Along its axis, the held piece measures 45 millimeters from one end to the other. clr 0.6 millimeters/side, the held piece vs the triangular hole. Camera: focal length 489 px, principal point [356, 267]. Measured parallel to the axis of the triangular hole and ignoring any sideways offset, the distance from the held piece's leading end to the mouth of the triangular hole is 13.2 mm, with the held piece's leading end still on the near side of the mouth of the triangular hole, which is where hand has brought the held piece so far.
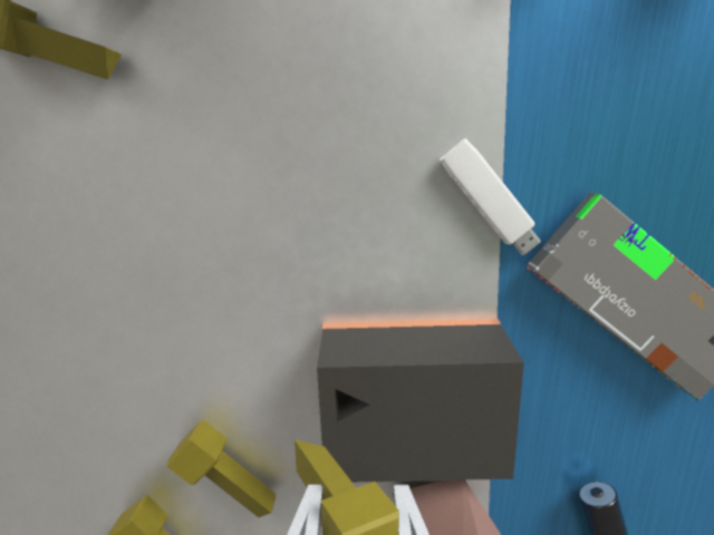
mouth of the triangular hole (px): [347, 405]
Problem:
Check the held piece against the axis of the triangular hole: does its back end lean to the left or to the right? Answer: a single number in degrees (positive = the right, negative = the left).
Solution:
26.5
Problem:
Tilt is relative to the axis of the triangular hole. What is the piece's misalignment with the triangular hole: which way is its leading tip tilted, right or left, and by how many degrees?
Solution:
Left, 26.5 degrees
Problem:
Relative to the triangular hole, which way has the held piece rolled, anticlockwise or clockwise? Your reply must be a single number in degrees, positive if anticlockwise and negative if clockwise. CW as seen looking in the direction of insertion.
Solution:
-1.9
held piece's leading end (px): [304, 451]
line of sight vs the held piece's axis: 38.2 deg
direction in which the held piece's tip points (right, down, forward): [-0.45, -0.20, 0.87]
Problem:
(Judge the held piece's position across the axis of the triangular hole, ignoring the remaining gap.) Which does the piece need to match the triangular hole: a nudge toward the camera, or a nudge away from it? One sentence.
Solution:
It needs a nudge toward the camera.
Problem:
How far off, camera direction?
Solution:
9.2 mm too far from the camera.
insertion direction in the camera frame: [0.00, -0.33, 0.94]
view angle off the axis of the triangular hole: 35.0 deg
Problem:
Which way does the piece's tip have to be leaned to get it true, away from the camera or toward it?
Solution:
Toward
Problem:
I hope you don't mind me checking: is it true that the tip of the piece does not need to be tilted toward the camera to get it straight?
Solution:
No
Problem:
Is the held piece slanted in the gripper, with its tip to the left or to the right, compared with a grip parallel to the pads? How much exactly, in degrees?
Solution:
27.3 deg left
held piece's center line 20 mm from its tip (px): [330, 489]
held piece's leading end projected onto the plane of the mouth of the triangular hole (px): [308, 425]
